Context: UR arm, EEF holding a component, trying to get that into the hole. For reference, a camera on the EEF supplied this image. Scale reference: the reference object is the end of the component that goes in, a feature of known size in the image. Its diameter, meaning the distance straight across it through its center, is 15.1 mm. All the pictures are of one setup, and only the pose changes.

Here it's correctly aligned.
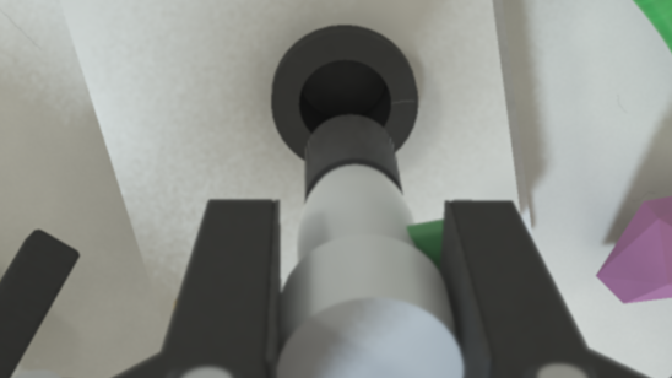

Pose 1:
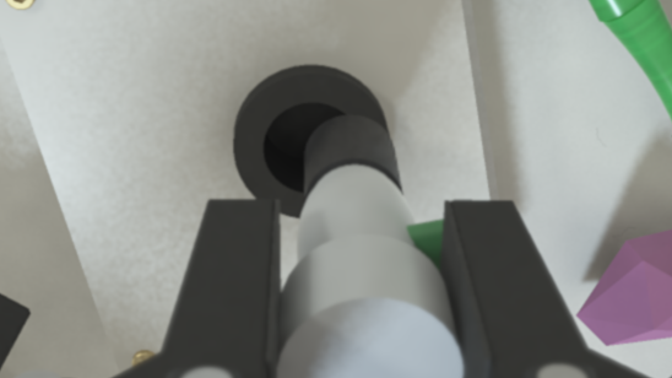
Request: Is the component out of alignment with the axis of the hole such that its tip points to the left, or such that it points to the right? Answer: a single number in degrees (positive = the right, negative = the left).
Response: +2
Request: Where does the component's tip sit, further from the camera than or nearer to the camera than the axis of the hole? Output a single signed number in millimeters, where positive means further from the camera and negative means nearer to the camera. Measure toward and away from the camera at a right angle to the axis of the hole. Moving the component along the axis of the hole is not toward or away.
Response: -2.0

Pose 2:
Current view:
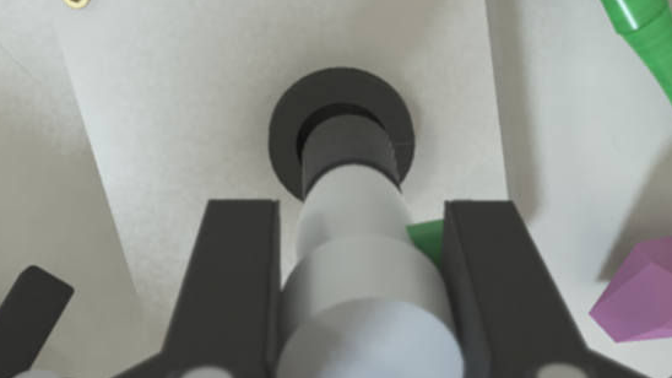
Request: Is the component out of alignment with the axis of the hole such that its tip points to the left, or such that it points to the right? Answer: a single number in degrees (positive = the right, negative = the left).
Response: 0
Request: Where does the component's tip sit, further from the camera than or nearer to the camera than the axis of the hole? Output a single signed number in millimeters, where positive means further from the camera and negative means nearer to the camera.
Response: -7.1

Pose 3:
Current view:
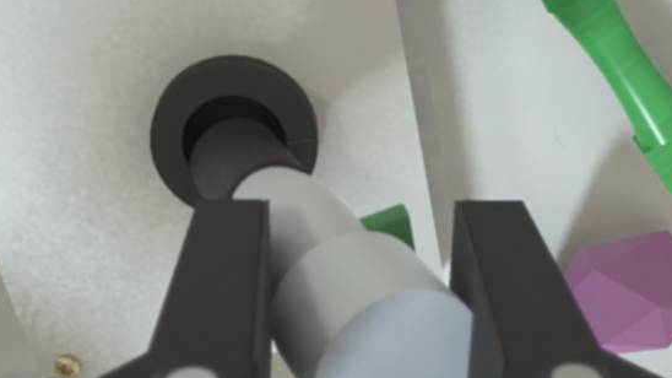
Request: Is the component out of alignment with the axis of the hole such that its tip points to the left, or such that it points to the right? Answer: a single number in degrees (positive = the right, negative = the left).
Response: -20
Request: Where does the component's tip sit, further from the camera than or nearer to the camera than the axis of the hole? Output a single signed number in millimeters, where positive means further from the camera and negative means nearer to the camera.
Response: +1.6

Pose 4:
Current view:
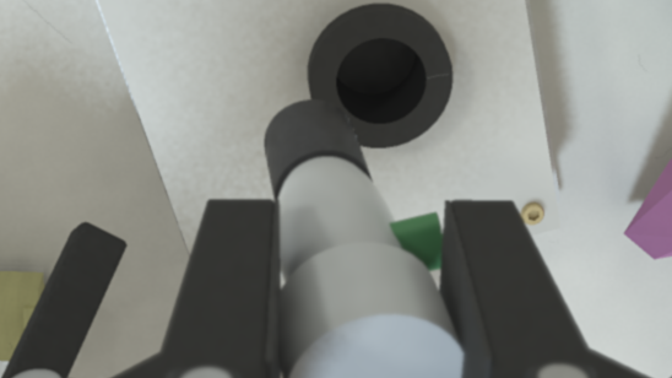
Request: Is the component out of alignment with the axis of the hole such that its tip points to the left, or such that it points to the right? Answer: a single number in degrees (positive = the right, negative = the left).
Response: -3
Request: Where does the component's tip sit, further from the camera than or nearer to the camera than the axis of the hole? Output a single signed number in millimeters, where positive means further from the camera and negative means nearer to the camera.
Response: -4.3

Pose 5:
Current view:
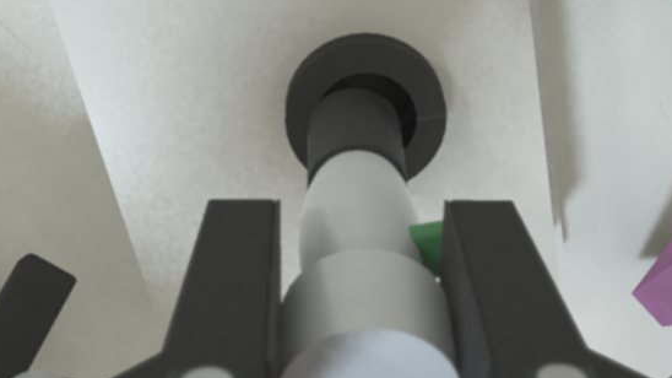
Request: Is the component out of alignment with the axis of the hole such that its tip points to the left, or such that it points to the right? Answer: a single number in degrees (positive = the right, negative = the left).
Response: +1
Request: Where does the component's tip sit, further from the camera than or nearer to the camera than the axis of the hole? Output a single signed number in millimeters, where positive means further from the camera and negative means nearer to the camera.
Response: -1.5

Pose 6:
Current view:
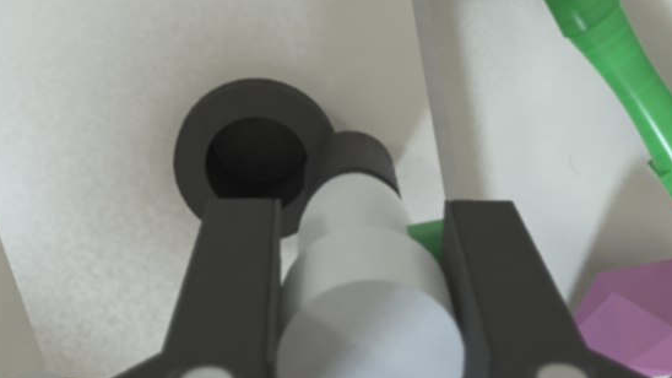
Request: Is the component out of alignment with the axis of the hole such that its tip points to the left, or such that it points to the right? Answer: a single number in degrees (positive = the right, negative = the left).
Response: 0
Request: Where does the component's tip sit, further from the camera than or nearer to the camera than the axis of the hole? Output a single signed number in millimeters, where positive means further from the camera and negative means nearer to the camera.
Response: +0.8

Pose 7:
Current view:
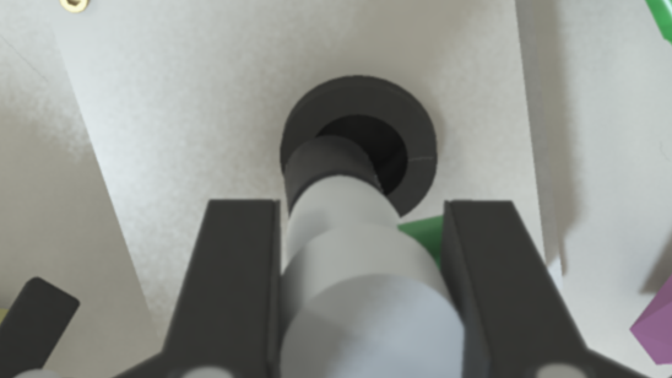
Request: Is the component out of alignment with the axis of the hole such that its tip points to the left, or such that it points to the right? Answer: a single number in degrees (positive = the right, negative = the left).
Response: -7
